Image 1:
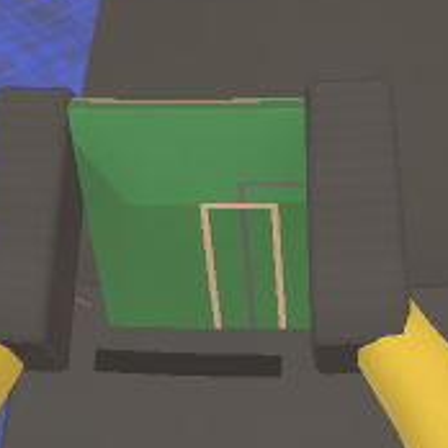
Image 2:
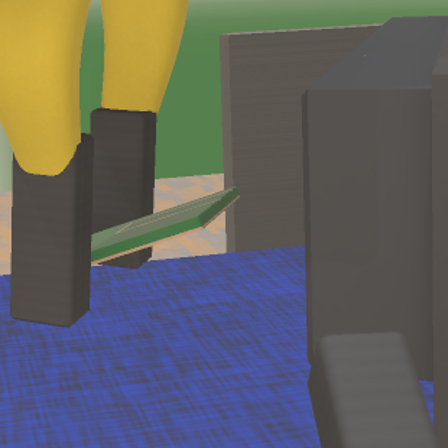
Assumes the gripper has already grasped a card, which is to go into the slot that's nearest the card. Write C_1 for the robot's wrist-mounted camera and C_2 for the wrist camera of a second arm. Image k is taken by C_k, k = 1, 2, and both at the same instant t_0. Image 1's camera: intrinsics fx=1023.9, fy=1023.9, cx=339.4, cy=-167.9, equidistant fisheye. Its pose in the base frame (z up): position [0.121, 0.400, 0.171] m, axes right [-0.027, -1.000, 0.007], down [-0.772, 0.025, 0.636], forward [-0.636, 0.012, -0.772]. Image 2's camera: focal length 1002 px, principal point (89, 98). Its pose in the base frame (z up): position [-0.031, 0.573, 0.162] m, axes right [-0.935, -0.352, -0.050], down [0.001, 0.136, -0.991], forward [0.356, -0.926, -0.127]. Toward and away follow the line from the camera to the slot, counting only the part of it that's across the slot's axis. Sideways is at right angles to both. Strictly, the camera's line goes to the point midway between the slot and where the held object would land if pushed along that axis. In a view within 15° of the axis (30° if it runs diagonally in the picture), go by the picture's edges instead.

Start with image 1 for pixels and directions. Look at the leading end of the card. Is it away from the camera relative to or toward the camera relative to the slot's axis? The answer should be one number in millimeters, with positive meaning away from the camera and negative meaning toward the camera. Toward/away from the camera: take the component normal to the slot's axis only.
-3
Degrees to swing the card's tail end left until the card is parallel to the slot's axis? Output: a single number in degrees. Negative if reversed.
8
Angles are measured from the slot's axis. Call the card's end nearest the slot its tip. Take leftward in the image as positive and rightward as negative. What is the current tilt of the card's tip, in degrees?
8°
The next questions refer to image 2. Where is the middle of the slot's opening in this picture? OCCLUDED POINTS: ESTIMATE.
(329, 227)
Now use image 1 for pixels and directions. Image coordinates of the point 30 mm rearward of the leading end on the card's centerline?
(186, 120)
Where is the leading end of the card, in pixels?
(211, 323)
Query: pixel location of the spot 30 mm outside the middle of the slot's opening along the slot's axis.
(145, 268)
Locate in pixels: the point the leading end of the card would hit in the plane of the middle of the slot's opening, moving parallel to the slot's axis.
(228, 374)
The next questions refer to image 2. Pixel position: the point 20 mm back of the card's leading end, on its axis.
(113, 241)
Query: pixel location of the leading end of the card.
(221, 206)
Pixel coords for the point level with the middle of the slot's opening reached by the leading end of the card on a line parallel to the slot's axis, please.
(334, 210)
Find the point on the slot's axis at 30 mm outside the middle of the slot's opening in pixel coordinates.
(138, 219)
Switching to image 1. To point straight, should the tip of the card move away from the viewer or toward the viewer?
away
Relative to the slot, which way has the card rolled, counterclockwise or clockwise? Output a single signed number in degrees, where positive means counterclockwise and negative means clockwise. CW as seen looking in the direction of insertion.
2
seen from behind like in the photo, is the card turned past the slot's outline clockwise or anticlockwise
anticlockwise
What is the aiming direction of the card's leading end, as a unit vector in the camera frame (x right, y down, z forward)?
[0.01, 0.94, 0.33]
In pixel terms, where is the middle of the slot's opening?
(186, 364)
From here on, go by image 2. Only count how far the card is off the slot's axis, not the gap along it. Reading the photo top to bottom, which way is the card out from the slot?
Toward the top
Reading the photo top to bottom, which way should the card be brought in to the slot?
Toward the bottom
